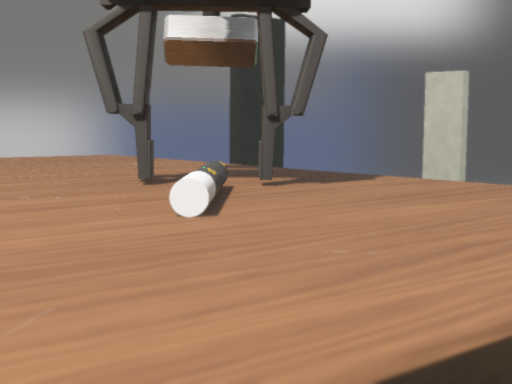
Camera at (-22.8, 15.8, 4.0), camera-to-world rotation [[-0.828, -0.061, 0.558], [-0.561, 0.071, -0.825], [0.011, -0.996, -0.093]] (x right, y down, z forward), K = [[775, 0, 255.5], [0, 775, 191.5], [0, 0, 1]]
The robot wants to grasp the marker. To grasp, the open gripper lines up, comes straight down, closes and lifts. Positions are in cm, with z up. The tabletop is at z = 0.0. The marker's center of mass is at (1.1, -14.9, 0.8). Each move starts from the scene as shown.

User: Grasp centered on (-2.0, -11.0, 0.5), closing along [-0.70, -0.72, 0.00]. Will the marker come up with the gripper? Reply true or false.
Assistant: true

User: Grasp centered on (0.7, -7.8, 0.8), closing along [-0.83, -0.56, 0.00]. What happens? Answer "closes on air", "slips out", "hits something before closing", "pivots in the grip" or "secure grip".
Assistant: hits something before closing

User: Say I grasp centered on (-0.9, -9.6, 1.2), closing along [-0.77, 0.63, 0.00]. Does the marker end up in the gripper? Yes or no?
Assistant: No

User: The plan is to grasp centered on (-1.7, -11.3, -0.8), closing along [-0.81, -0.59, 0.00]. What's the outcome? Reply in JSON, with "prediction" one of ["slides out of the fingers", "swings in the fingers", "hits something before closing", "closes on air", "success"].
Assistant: {"prediction": "hits something before closing"}
